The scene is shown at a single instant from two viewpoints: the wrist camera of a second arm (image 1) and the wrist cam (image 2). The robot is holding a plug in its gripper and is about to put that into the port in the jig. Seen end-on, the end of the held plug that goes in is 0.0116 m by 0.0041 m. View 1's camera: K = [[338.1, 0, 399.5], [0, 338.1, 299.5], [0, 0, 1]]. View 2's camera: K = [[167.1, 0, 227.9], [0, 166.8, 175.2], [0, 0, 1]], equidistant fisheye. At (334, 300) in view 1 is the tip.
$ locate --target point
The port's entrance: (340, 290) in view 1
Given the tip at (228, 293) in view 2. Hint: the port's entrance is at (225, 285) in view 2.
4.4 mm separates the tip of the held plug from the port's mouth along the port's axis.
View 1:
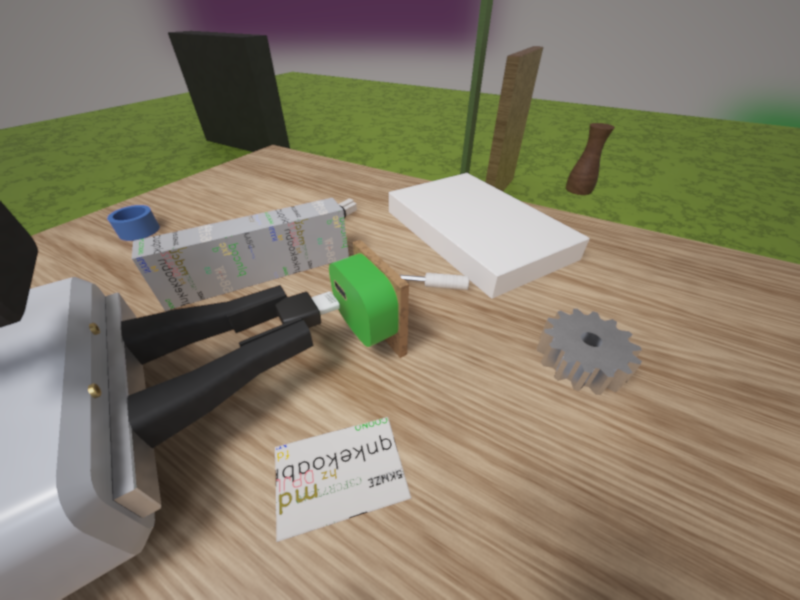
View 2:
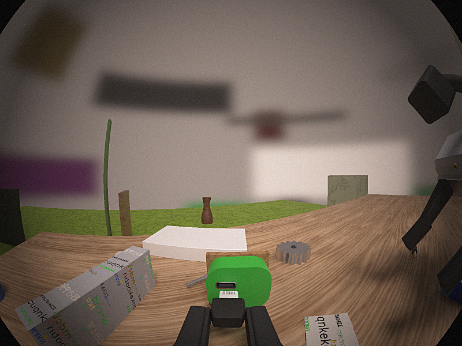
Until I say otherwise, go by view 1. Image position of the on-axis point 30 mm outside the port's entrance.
(284, 312)
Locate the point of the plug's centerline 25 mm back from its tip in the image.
(286, 316)
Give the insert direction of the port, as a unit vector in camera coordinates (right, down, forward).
[0.83, -0.37, 0.42]
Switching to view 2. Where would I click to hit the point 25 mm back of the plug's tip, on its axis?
(227, 319)
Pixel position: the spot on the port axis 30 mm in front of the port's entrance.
(225, 317)
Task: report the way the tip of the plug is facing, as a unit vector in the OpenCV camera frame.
[0.03, 0.07, 1.00]
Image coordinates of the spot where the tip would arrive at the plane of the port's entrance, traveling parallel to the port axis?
(228, 289)
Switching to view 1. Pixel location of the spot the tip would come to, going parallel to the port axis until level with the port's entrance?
(342, 296)
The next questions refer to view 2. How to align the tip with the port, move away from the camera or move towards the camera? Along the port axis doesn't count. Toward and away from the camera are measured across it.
towards
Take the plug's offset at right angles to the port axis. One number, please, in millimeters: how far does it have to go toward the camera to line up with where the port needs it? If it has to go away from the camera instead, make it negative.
+3.4 mm
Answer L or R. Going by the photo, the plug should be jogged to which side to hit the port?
L
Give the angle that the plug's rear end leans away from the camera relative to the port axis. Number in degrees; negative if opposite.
-3
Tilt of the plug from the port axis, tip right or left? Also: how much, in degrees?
right, 2 degrees
